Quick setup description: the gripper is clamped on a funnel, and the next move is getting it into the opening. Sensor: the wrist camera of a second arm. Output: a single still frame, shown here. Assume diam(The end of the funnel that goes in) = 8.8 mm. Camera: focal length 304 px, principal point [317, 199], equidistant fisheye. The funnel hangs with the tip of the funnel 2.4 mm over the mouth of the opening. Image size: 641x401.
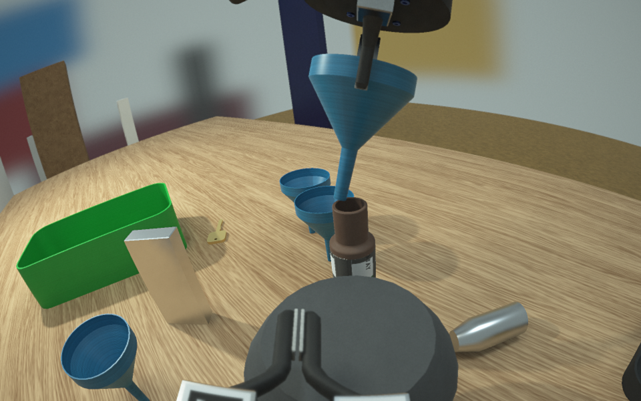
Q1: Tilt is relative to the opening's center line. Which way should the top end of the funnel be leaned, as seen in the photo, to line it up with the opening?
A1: Left

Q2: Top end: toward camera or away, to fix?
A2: toward

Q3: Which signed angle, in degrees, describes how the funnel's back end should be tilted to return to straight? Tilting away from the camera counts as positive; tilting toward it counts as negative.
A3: -12°
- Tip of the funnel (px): [339, 198]
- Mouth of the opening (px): [349, 204]
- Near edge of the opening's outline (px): [350, 211]
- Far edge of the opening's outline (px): [348, 198]
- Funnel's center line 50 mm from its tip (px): [357, 107]
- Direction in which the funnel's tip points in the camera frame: [-0.17, 0.95, 0.26]
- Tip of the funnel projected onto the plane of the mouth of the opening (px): [340, 202]
